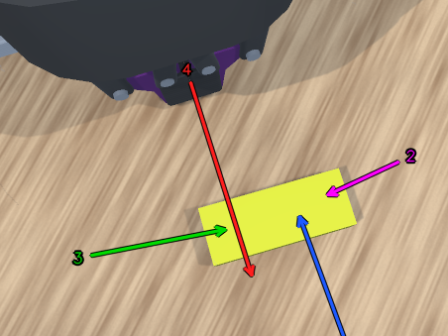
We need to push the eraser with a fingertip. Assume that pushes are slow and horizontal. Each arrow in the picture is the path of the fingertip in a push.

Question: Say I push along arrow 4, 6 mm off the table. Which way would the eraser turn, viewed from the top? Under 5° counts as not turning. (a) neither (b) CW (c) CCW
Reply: c
